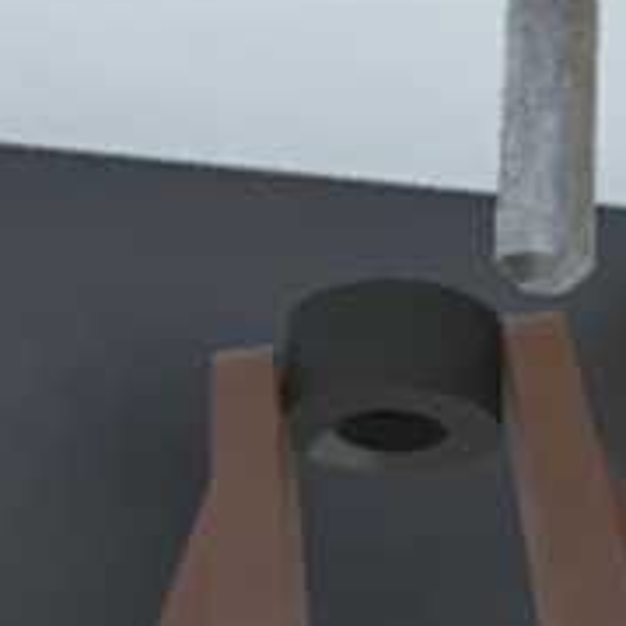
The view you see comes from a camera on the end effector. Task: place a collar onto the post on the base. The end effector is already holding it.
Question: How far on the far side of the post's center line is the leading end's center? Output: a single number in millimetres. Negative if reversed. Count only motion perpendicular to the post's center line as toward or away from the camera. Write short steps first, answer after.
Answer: Leading end at (395, 326), post at (543, 287)
Gap along the axis ≈ 1.9 mm
Pushed straight on, it lands at (396, 300)
Its miss has a component of 21.1 px further from the camera
Scale that way ≈ 3.32 px/mm
Offset = 21.1 / 3.32 = 6.4 mm
Answer: 6.4
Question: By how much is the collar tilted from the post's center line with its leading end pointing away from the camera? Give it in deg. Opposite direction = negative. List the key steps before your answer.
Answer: If it were straight, the collar would be seen about 78° from end-on
It's seen about 64° from end-on
Its back end leans 78 - 64 = 14° nearer to the camera, so its leading end points further from the camera
Answer: 14
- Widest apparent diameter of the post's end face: 52 px
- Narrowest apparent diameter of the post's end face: 12 px
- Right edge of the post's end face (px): (569, 288)
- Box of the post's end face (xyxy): [517, 280, 569, 293]
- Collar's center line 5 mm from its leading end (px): (392, 391)
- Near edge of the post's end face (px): (545, 281)
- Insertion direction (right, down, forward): [0.06, -0.93, 0.36]
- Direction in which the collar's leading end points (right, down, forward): [0.03, -0.83, 0.56]
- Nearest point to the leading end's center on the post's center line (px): (542, 314)
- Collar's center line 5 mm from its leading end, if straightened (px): (390, 396)
